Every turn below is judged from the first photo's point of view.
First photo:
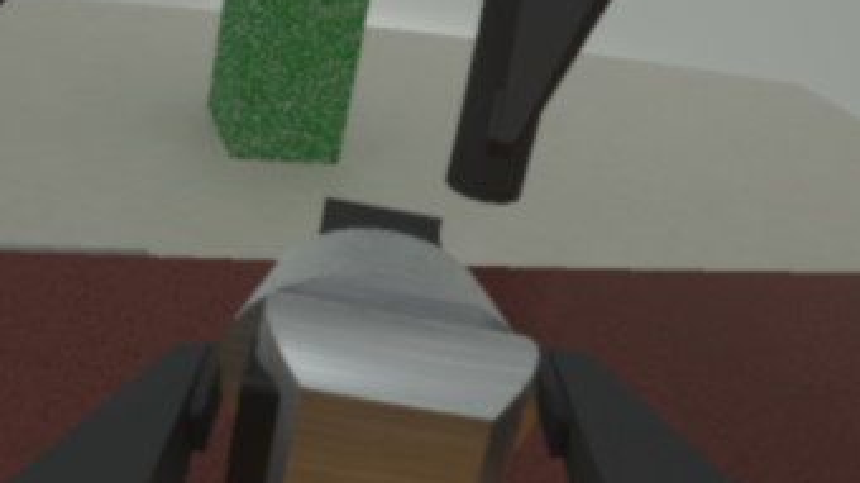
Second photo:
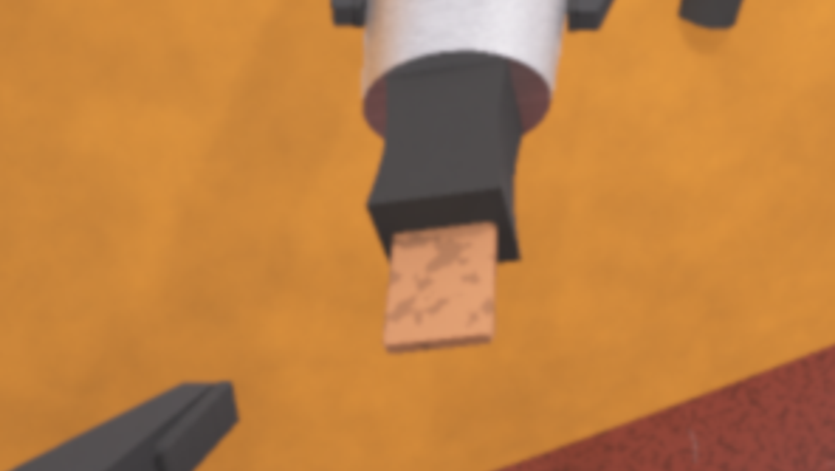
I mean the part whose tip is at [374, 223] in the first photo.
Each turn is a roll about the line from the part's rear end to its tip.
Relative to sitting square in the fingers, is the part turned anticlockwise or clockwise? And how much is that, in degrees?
clockwise, 10 degrees
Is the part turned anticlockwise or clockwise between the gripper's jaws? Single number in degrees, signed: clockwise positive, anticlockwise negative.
+10
